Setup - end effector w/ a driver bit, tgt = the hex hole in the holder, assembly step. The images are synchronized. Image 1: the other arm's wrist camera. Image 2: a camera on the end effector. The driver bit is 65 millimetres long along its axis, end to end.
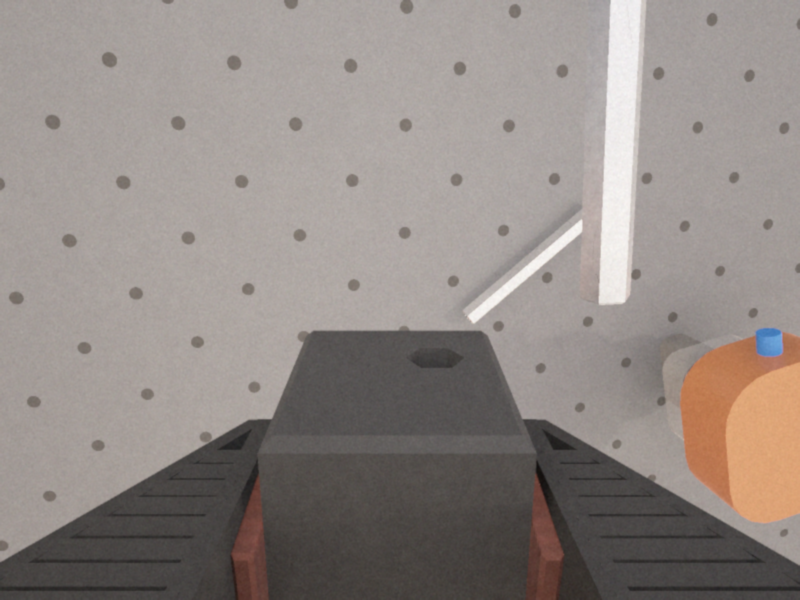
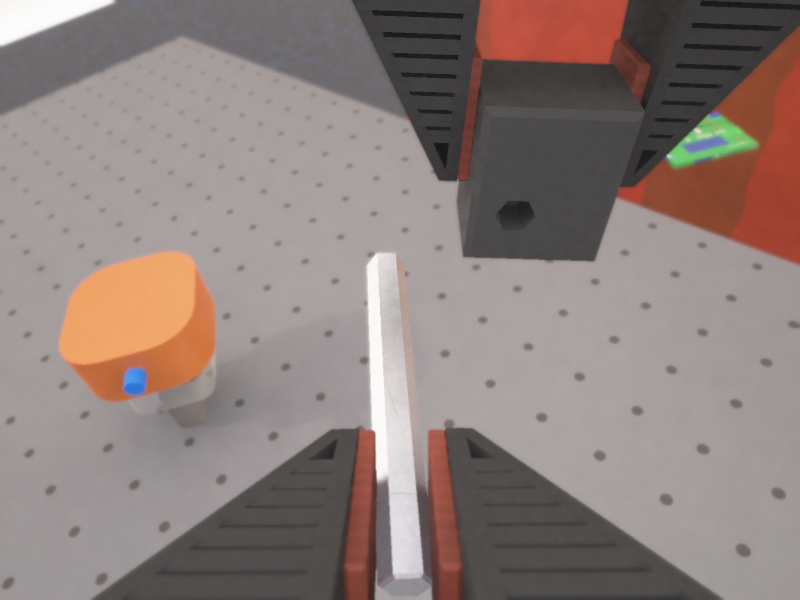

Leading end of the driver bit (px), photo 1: (604, 298)
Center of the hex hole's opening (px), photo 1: (435, 357)
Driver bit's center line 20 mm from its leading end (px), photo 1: (610, 166)
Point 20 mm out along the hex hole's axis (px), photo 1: (437, 217)
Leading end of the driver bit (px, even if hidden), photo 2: (385, 264)
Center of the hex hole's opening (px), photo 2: (515, 215)
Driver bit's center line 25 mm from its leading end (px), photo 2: (391, 353)
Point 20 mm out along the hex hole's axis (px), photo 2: (530, 279)
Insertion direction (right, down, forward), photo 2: [0.01, -0.68, 0.73]
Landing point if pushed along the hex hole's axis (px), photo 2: (386, 246)
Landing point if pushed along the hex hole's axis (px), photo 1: (600, 335)

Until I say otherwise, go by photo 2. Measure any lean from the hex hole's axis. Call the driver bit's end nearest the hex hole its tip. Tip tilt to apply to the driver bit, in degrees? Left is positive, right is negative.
-3.5°

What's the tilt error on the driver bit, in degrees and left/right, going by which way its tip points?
3.5° left

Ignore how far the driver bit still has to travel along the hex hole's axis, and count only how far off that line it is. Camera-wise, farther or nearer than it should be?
Farther

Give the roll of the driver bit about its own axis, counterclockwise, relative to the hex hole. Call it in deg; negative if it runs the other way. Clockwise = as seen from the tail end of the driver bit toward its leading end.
-0.8

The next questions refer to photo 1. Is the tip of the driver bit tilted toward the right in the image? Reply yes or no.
yes

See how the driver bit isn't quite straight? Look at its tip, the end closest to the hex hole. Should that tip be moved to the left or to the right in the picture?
Left
